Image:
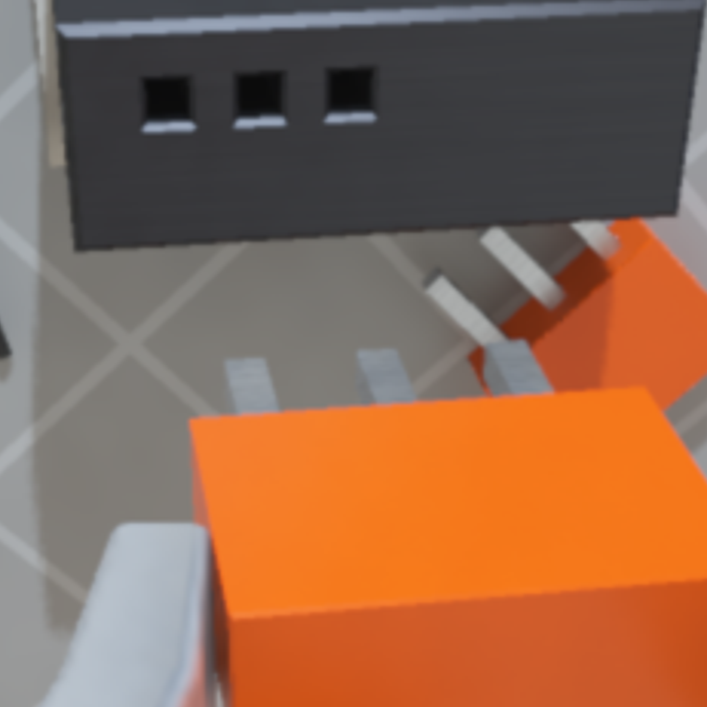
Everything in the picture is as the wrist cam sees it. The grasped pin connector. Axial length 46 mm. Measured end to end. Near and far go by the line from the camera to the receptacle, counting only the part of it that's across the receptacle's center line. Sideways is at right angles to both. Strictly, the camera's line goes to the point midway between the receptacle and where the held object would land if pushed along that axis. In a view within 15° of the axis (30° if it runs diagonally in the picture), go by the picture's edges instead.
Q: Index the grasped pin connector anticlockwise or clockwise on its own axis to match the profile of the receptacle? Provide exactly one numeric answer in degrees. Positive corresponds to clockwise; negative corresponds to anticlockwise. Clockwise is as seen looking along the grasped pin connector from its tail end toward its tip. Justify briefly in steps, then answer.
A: Across its tip, its midline runs from (224, 378) to (522, 357)
Matched to the receptacle, that would run from (224, 378) to (522, 357)
So it's rolled about 0°
So: 0

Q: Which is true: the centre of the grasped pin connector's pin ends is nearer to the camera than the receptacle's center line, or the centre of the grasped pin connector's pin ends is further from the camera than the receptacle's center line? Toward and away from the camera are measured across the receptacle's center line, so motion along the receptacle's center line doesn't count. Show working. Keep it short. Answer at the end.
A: Tip at (375, 367), receptacle at (260, 98)
Gap along the axis ≈ 79.9 mm
Pushed straight in, it lands at (262, 86)
Its miss has a component of 10.9 px nearer to the camera
Scale that way ≈ 7.59 px/mm
Offset = 10.9 / 7.59 = 1.4 mm
So: Nearer

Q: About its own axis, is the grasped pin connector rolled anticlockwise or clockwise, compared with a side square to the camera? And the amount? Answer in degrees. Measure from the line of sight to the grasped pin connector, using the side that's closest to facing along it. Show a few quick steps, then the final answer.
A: Across its tip, its midline runs from (224, 378) to (522, 357)
Square to the camera, that would run from (235, 425) to (517, 309)
So it's rolled about 21° clockwise
So: Clockwise, 21 degrees

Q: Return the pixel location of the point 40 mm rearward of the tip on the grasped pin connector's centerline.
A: (476, 620)
